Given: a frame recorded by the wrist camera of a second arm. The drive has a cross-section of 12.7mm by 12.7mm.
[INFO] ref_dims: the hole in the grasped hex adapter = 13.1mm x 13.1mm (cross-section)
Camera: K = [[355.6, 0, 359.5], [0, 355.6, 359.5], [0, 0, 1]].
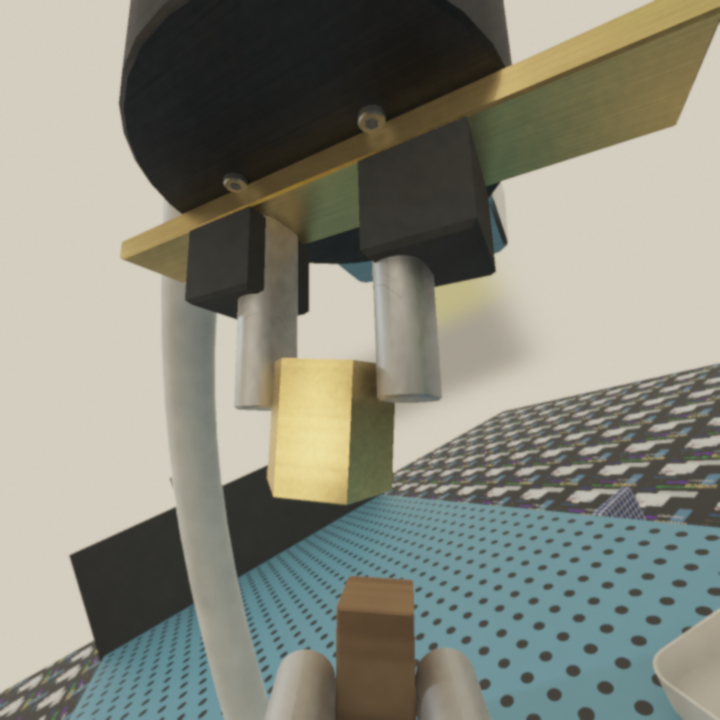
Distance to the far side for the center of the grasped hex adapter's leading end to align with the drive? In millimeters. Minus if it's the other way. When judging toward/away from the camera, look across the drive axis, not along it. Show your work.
Leading end at (327, 485), drive at (377, 593)
Gap along the axis ≈ 17.5 mm
Pushed straight on, it lands at (326, 578)
Its miss has a component of 16.3 px to the far side
Scale that way ≈ 2.53 px/mm
Offset = 16.3 / 2.53 = 6.4 mm
=> -6.4

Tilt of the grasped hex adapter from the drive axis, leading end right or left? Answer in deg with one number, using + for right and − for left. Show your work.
Leading end at (327, 485)
20 mm back along its center line: (332, 386)
If it were straight, that would be at (328, 386)
The difference has a component of 4.0 px right
At about 4.76 px/mm, that's 4.0 / 4.76 = 0.8 mm
Its back end leans asin(0.8 / 20) = 2° that way, so its leading end points left
=> -2

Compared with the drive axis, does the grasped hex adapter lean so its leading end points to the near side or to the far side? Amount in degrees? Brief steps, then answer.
If it were straight, the grasped hex adapter would be seen about 79° from end-on
It's seen about 75° from end-on
Its back end leans 79 - 75 = 4° to the near side, so its leading end points to the far side
=> far side, 4 deg

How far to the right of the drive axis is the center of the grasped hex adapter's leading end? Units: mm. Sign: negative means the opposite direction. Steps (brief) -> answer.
Leading end at (327, 485), drive at (377, 593)
Gap along the axis ≈ 17.5 mm
Pushed straight on, it lands at (326, 578)
Its miss has a component of 51.2 px left
Scale that way ≈ 5.33 px/mm
Offset = 51.2 / 5.33 = 9.6 mm
=> -9.6

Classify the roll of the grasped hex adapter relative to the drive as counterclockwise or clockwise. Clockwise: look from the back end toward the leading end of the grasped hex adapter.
clockwise

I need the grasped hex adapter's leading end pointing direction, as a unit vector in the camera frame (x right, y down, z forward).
[-0.04, 1.00, -0.08]

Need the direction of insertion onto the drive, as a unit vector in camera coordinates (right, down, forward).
[0.00, 0.99, -0.15]

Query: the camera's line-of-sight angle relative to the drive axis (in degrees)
65 deg
